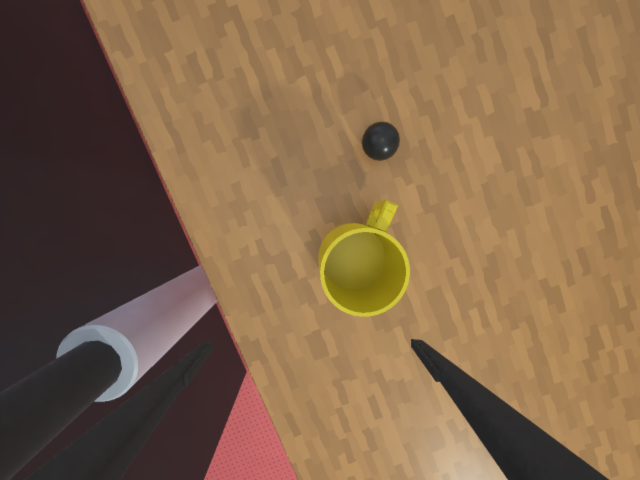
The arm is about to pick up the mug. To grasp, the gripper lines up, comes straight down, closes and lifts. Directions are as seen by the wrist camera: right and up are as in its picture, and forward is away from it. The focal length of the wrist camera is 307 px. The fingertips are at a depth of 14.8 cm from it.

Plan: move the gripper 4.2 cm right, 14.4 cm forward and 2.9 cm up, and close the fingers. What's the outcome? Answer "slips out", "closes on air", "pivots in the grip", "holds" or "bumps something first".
holds

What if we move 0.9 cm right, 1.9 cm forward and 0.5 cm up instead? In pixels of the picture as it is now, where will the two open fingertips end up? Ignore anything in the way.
(243, 323) and (417, 321)

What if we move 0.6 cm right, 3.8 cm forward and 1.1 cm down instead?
(245, 342) and (402, 340)

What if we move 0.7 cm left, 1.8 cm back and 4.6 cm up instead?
(181, 251) and (406, 250)

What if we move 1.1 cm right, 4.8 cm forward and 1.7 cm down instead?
(256, 345) and (404, 343)

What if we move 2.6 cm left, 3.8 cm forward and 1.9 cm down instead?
(191, 355) and (348, 352)

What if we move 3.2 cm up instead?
(213, 278) and (410, 276)

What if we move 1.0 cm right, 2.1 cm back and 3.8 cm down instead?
(221, 456) and (449, 451)

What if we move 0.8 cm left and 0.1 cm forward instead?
(198, 344) and (394, 342)
